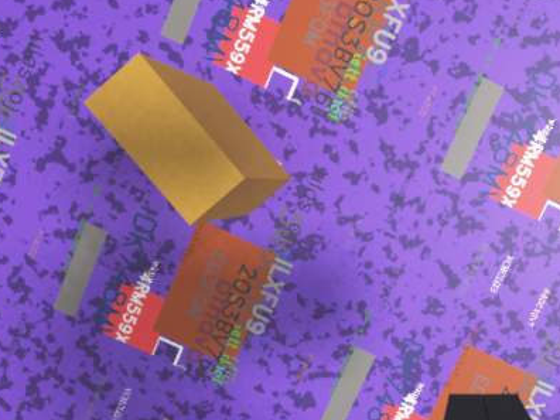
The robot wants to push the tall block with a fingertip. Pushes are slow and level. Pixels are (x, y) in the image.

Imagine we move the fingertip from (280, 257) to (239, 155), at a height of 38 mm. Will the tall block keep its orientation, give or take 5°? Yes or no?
No
